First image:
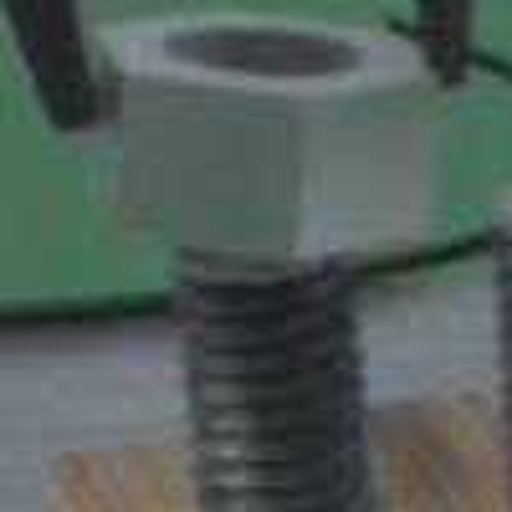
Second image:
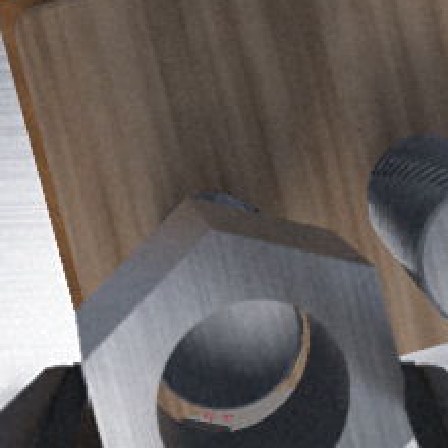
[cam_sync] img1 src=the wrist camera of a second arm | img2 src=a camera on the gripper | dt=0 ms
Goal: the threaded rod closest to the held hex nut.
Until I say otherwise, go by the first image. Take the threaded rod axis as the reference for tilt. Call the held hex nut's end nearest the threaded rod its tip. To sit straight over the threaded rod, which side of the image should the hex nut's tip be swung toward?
Right

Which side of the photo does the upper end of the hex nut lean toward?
The right.
